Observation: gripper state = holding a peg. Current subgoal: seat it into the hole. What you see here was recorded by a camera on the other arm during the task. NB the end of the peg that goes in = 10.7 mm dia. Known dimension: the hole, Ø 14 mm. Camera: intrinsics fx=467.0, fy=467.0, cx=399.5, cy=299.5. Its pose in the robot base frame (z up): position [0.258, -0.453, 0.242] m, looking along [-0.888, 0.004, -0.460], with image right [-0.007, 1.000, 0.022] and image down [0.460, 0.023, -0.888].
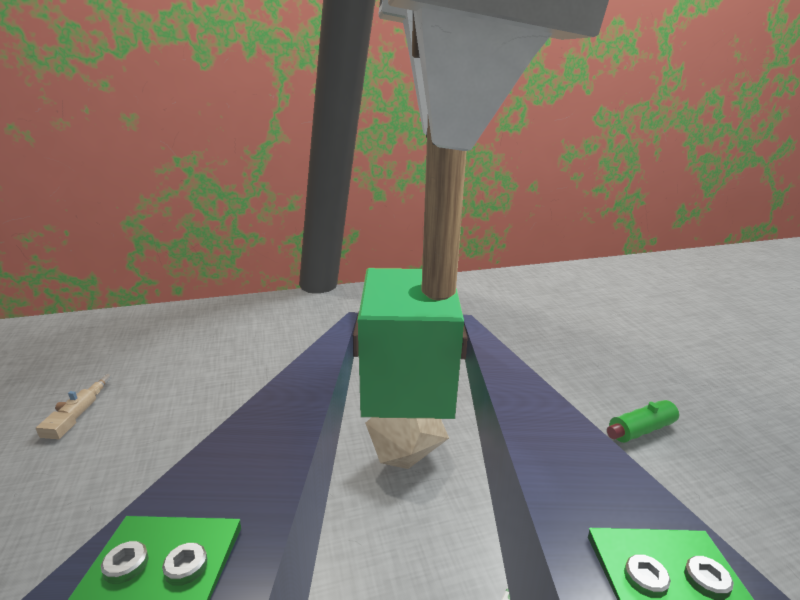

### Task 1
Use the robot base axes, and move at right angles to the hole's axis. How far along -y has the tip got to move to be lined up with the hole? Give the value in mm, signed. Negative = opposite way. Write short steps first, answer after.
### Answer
Move right ≈ -3.4 mm, along [0.08, 1.00, 0.01]
Move to the far side ≈ 14.7 mm, along [-1.00, 0.08, 0.00]
y: -3.4 × 1.0 + 14.7 × 0.08 = -2.2 mm
Final answer: 2.2

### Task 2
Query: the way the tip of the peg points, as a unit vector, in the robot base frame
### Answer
[0.00, 0.01, -1.00]

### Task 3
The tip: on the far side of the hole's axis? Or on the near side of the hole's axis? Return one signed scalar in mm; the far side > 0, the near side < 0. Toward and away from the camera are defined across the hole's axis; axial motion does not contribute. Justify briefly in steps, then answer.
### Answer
Tip at (438, 294), hole at (428, 292)
Gap along the axis ≈ 6.8 mm
Pushed straight in, it lands at (437, 313)
Its miss has a component of 20.4 px to the near side
Scale that way ≈ 1.39 px/mm
Offset = 20.4 / 1.39 = 14.7 mm
Final answer: -14.7

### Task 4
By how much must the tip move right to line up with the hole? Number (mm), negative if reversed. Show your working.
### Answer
Tip at (438, 294), hole at (428, 292)
Gap along the axis ≈ 6.8 mm
Pushed straight in, it lands at (437, 313)
Its miss has a component of 10.2 px right
Scale that way ≈ 3.0 px/mm
Offset = 10.2 / 3.0 = 3.4 mm
Final answer: -3.4

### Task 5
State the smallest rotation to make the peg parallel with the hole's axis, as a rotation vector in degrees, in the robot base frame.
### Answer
[0, 0, 0]

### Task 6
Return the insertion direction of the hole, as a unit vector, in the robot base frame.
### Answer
[0.00, 0.01, -1.00]

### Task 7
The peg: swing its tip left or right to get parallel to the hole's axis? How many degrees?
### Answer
0°

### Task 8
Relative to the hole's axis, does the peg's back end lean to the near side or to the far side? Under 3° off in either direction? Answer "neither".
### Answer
neither

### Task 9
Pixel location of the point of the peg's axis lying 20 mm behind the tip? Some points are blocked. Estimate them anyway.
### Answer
(441, 234)

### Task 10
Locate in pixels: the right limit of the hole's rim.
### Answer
(448, 293)

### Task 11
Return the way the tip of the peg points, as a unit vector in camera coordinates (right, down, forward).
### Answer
[-0.01, 0.89, 0.46]

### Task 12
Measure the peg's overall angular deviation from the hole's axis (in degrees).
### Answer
0
